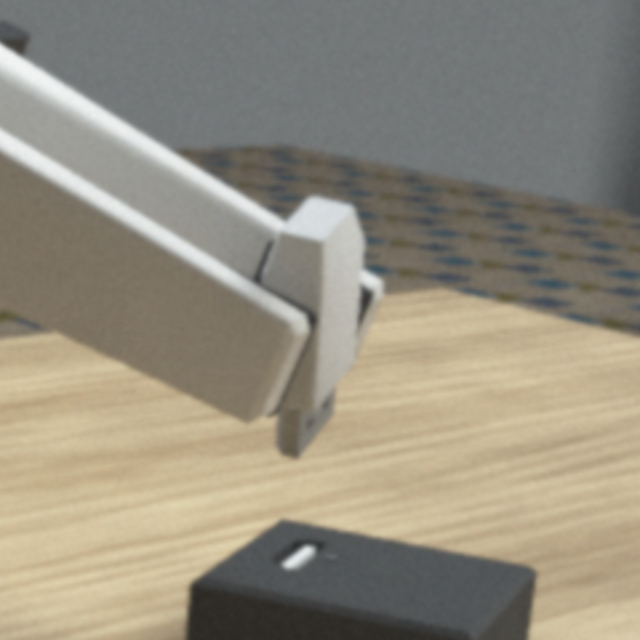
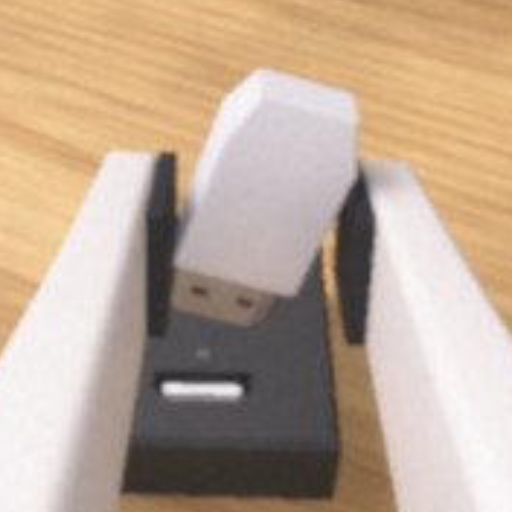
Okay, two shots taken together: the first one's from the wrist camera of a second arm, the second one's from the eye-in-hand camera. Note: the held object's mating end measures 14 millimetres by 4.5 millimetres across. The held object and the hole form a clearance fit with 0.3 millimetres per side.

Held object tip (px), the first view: (302, 434)
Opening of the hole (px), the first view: (298, 552)
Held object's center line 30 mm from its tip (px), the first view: (314, 253)
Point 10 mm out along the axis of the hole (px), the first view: (303, 489)
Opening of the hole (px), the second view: (202, 385)
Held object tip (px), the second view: (212, 306)
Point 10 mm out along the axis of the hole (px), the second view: (202, 343)
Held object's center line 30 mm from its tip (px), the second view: (291, 133)
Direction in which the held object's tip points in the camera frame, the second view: [-0.30, 0.79, 0.54]
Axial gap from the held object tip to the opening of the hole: 18.9 mm
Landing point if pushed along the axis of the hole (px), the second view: (211, 389)
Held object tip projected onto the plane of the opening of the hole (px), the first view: (291, 554)

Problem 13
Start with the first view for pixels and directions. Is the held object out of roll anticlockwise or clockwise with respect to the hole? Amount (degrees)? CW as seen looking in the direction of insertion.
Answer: Clockwise, 1 deg

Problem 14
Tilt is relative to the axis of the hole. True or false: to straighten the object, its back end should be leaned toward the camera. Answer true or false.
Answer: false

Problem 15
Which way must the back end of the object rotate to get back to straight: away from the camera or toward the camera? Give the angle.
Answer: Away from the camera, 18°

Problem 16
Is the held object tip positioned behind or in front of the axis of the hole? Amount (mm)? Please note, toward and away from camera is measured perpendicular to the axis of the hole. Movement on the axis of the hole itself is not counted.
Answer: In front, 1.1 mm
